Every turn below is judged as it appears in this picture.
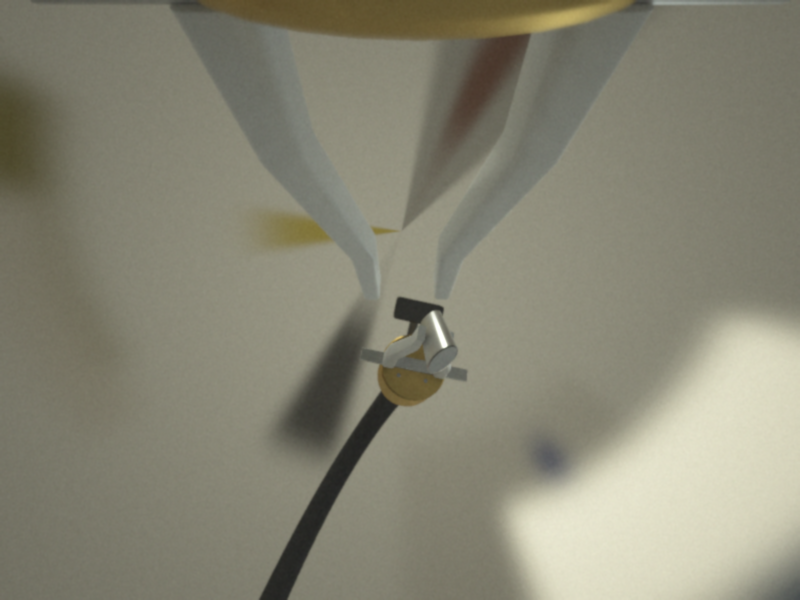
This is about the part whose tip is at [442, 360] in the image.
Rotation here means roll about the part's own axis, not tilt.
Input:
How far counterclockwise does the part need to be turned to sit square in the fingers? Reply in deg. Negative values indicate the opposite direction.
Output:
+31
